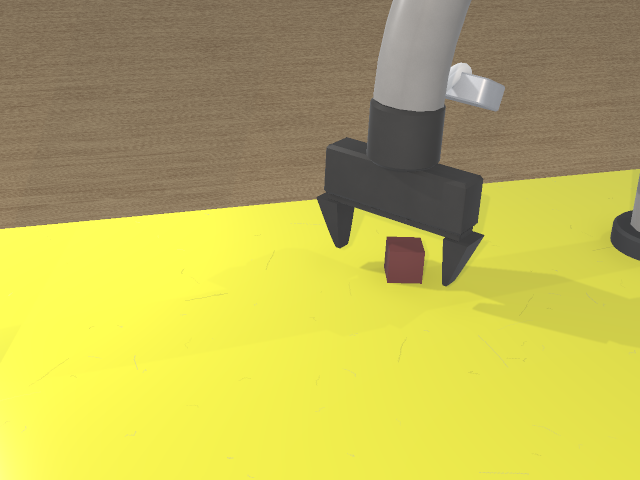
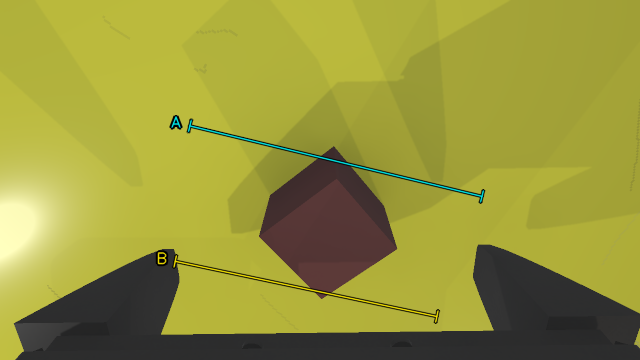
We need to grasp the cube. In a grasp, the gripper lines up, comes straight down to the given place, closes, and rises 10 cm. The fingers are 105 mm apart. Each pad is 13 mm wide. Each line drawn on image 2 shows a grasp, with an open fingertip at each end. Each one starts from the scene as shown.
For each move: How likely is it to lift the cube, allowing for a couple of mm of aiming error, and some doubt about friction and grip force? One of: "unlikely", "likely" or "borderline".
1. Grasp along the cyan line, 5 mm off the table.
unlikely
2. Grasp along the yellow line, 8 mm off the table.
unlikely
